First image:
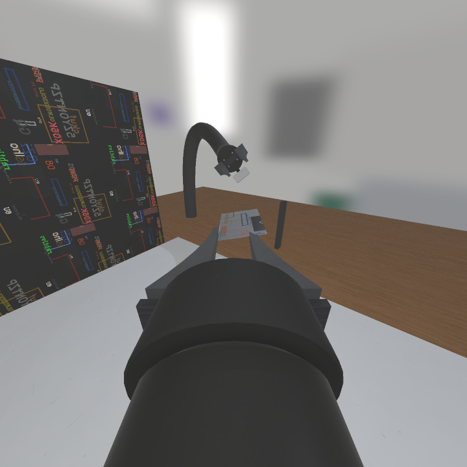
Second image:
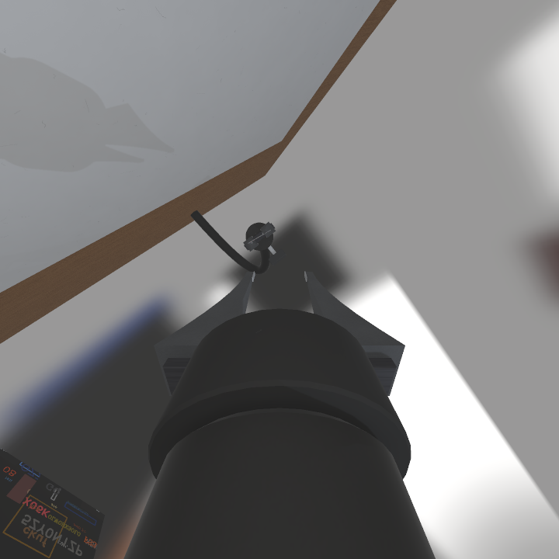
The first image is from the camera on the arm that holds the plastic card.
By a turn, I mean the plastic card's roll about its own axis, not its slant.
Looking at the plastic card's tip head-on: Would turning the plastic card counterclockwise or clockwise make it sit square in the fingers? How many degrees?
8.7° counterclockwise

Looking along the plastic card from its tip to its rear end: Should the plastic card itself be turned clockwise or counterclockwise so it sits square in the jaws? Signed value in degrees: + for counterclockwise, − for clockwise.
8.7
